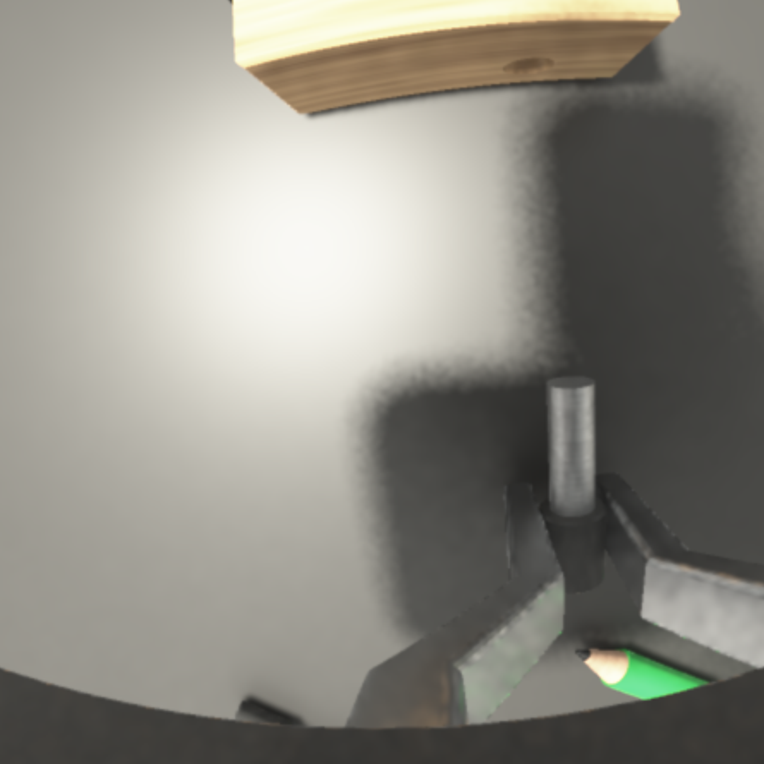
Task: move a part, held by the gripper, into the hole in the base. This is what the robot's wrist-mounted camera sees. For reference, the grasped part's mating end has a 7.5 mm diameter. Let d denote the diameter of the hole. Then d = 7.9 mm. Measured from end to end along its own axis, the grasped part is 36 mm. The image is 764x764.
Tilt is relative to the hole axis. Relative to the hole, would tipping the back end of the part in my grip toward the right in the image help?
Yes
